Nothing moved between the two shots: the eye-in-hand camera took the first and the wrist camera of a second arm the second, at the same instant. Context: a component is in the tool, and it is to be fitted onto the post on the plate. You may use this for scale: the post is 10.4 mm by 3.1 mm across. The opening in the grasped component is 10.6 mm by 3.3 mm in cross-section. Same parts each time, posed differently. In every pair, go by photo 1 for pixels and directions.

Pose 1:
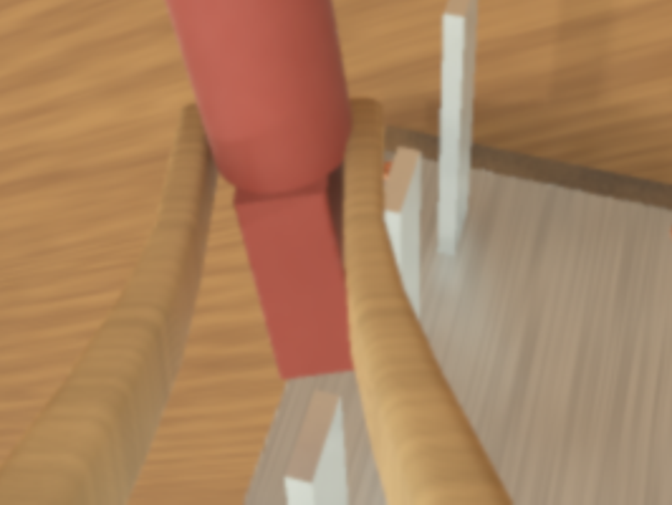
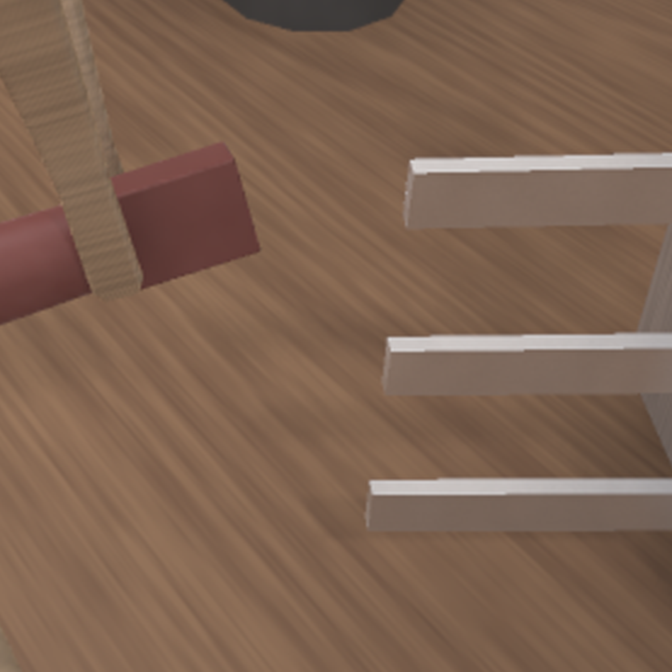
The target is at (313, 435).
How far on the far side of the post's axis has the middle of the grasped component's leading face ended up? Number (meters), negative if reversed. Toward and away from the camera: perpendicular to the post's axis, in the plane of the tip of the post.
0.0004
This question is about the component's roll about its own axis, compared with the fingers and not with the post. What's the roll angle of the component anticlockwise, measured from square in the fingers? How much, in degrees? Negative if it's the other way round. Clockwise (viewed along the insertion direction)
-1.0
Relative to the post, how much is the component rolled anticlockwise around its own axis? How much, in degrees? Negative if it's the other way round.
16.9
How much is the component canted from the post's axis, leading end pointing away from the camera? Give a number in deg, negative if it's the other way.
-15.3
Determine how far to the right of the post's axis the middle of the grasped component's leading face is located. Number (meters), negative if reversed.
0.0025
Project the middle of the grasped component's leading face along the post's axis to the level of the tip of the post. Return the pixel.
(335, 429)

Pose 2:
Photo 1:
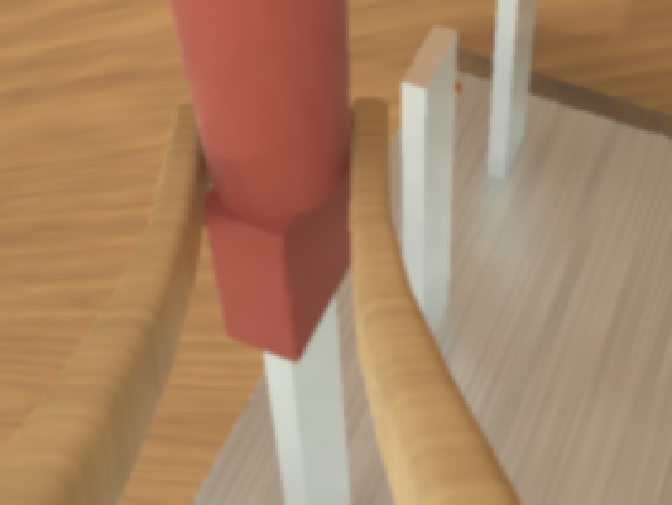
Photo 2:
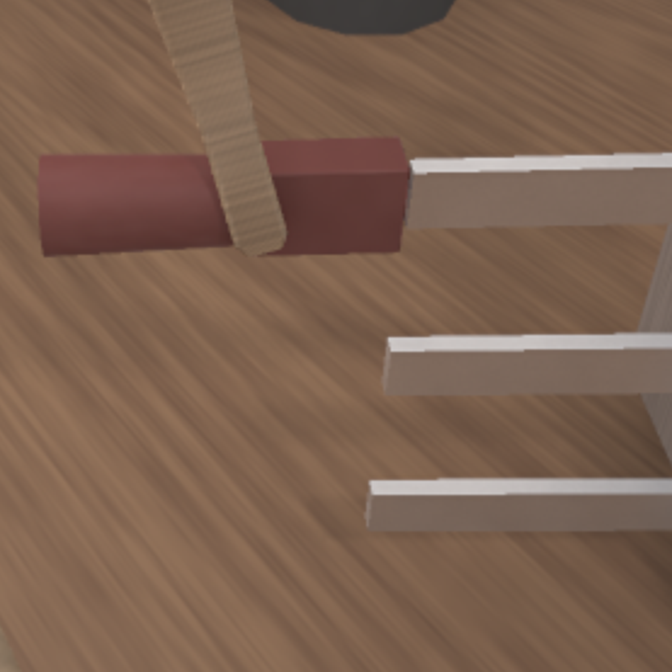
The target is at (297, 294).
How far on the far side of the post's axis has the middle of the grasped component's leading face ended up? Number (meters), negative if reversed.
0.0000
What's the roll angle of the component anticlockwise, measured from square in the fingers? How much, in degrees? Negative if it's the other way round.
-25.1
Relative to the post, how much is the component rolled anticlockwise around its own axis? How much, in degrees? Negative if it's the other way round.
0.0
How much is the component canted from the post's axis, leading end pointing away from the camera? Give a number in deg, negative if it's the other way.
-0.4
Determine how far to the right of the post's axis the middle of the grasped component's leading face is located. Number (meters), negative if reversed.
0.0000
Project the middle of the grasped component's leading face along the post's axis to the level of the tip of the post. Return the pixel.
(297, 294)

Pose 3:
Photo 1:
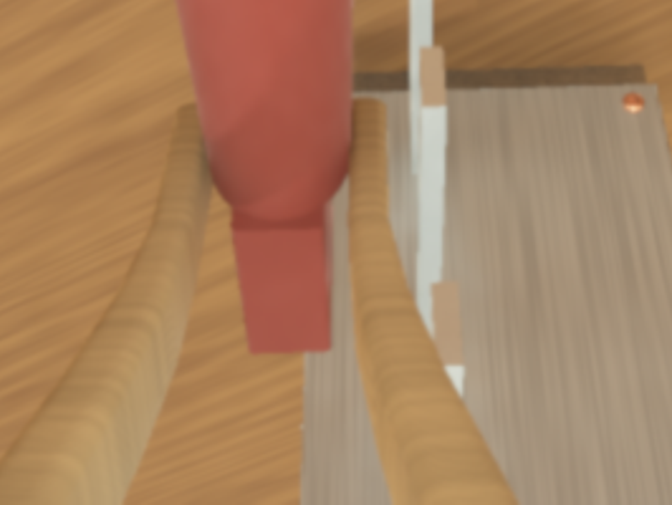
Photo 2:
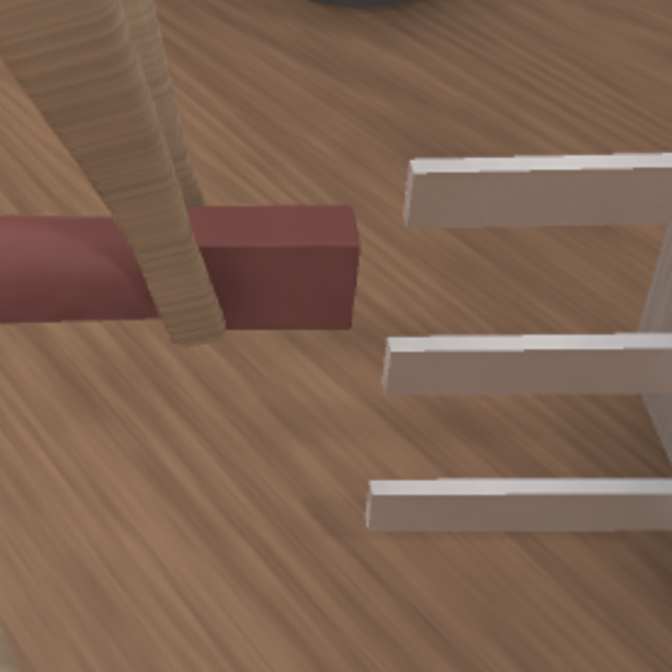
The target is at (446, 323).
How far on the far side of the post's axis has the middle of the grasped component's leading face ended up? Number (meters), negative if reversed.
-0.0007
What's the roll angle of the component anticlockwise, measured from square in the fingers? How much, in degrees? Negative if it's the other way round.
0.0
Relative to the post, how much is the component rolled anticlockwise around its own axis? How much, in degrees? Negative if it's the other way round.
0.0
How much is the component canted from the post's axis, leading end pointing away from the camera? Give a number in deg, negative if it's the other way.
0.8
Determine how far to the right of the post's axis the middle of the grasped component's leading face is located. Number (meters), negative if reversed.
-0.0163
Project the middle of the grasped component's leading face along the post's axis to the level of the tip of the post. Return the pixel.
(298, 338)

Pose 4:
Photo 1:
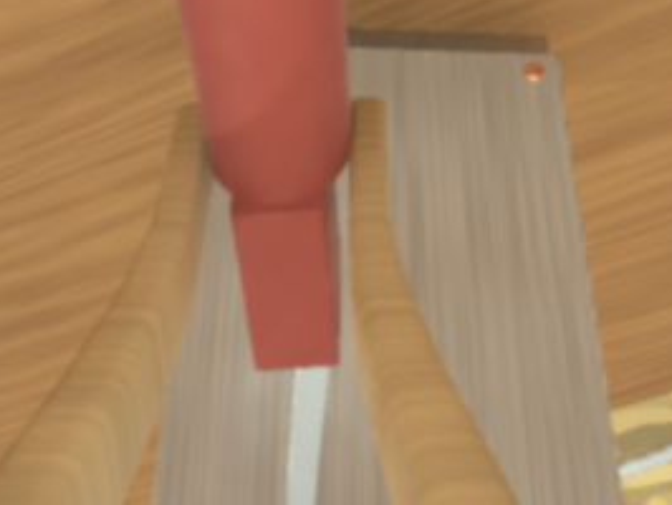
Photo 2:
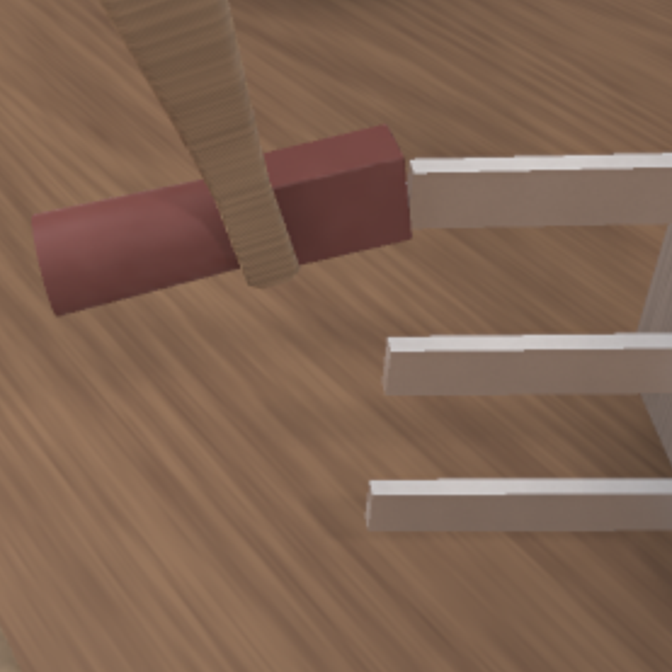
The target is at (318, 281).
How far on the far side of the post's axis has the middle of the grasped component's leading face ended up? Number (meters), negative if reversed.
-0.0041
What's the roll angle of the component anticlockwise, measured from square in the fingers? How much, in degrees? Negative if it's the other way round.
0.2
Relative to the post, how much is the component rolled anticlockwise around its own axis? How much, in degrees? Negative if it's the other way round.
0.0
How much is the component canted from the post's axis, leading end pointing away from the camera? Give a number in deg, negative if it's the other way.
-9.5
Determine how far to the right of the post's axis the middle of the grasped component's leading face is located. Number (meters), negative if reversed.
-0.0017
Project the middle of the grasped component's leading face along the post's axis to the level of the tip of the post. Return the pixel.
(299, 315)

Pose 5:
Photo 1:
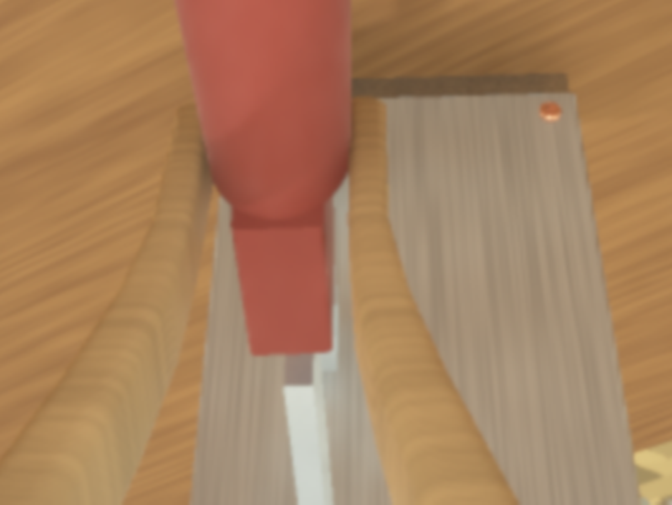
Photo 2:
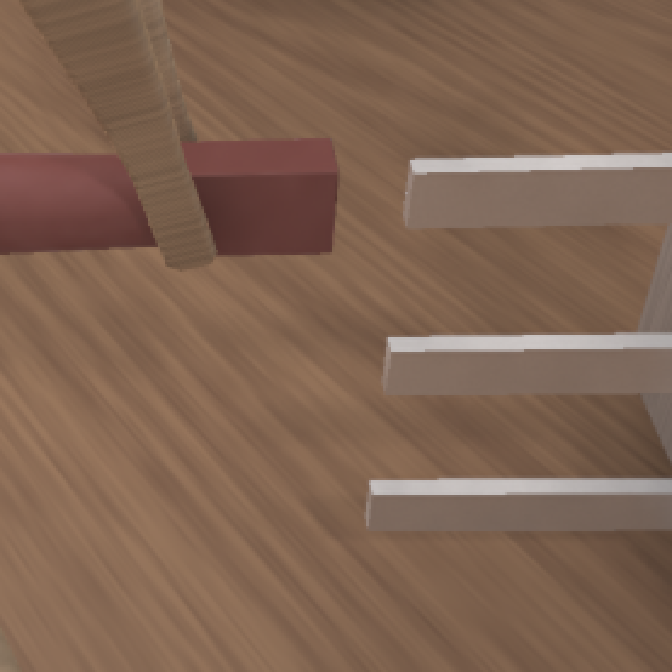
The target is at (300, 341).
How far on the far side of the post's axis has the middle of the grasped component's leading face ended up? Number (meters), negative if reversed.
0.0000
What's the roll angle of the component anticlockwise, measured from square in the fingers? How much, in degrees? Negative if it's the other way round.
0.0
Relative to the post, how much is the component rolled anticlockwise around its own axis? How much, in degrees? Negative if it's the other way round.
0.0
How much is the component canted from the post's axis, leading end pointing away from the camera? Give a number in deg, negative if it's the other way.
0.0
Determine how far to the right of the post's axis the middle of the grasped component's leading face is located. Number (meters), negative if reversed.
0.0000
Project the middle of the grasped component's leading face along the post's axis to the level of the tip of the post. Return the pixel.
(300, 341)
